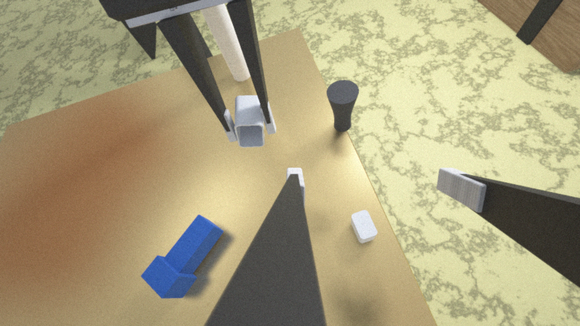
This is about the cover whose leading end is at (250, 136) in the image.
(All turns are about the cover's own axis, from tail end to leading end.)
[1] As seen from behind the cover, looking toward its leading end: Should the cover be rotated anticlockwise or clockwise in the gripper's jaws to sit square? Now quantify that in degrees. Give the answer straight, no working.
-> 13.5 deg clockwise

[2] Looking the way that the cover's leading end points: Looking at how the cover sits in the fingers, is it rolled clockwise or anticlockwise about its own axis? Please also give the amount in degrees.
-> 13.5 deg anticlockwise
